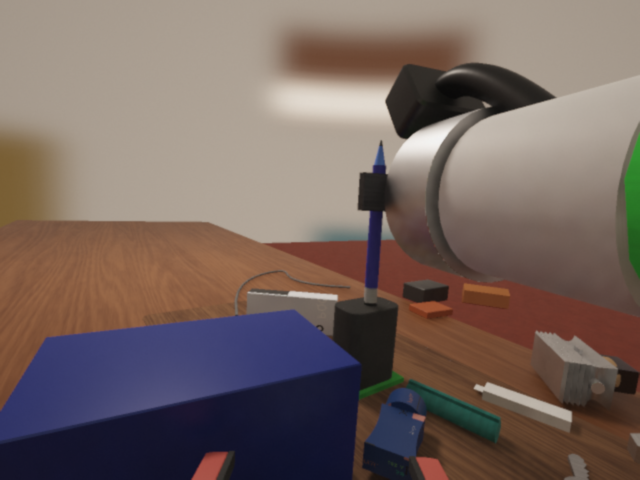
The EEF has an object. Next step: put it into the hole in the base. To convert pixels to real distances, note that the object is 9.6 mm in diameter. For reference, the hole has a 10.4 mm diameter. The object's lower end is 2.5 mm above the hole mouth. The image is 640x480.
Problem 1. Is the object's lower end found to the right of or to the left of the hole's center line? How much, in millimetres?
1 mm left

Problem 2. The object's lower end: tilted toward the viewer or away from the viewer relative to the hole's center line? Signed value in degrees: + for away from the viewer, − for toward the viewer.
-1

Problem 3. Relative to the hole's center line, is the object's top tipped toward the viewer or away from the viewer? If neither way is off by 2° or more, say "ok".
ok

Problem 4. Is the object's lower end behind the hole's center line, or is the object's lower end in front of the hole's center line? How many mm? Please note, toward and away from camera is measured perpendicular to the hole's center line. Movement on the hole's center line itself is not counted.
Unclear from this view: somewhere between 8 mm in front and 2 mm behind. A closer look or another angle would help.

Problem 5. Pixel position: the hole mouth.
(370, 304)

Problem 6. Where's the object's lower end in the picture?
(370, 302)

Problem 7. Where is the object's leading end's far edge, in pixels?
(370, 300)

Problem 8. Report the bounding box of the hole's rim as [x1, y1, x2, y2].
[363, 301, 377, 306]

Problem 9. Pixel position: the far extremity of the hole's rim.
(370, 302)

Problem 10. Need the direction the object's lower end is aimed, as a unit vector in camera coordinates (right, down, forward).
[-0.05, 0.99, 0.11]

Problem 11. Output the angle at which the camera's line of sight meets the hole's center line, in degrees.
72

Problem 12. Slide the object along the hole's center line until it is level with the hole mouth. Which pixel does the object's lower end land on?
(369, 305)
